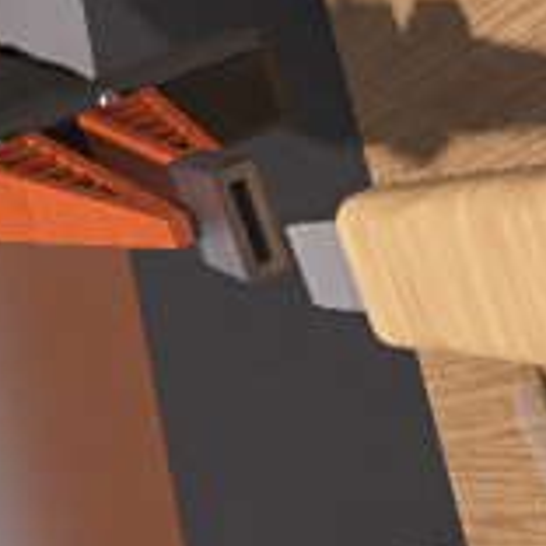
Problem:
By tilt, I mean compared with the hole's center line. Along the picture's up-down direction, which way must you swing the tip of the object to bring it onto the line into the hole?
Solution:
Upward
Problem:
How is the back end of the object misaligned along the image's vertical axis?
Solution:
Tilted up
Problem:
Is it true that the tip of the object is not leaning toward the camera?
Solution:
Yes
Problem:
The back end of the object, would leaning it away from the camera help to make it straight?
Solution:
Yes
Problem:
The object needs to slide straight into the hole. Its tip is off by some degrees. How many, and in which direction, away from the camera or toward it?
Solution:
6 degrees, away from the camera.
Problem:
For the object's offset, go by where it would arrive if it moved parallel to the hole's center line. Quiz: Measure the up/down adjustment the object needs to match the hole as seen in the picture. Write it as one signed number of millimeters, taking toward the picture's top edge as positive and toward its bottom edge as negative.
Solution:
+4 mm
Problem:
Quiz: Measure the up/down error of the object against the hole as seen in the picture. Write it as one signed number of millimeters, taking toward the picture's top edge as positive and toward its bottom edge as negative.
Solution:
-4 mm
